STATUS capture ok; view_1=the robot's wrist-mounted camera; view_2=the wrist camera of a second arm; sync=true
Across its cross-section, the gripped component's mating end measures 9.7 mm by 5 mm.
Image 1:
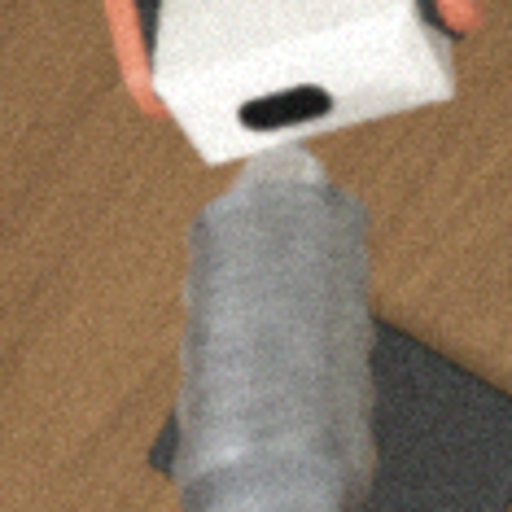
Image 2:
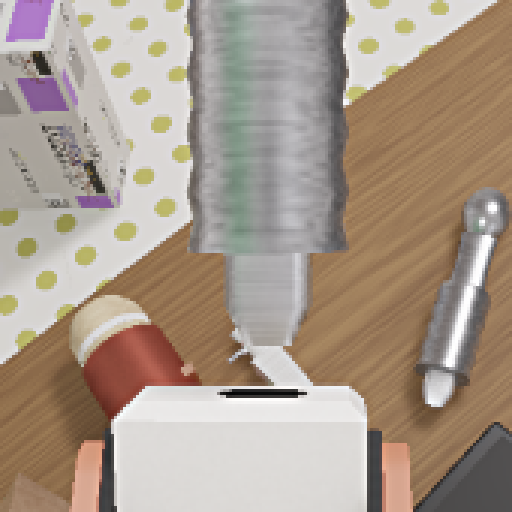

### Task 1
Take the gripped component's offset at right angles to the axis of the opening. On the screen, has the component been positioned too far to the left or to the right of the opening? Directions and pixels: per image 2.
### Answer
It has been positioned too far to the right.
